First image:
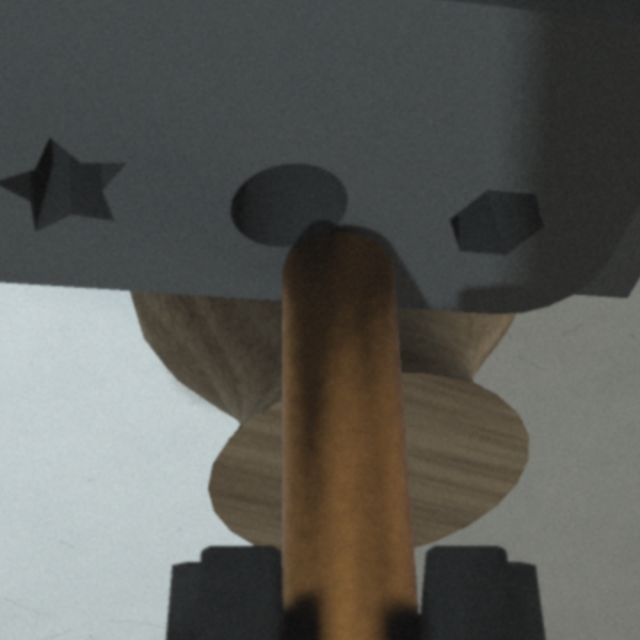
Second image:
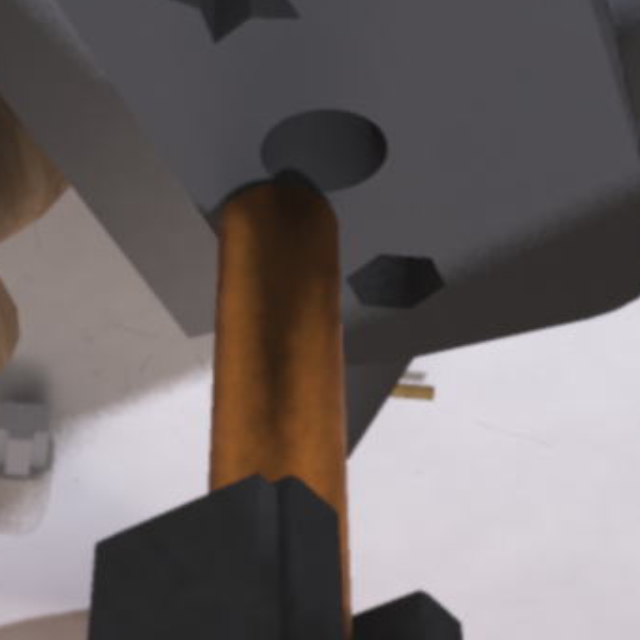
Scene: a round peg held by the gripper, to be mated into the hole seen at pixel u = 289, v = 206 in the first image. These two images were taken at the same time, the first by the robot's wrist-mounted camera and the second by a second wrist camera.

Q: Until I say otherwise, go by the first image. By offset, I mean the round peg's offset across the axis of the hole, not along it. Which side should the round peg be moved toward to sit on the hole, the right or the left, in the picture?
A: left
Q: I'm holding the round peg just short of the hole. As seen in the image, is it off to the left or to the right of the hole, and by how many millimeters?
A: To the right, 4 mm
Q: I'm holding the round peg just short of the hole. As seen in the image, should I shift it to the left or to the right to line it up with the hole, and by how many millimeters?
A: To the left, 4 mm
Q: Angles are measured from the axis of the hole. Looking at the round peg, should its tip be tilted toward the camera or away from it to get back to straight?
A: toward
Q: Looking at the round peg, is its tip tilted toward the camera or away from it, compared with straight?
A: away
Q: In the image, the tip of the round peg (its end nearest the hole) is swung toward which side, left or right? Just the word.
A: right
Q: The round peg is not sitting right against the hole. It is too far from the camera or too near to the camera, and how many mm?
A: Too far from the camera, by 9 mm.
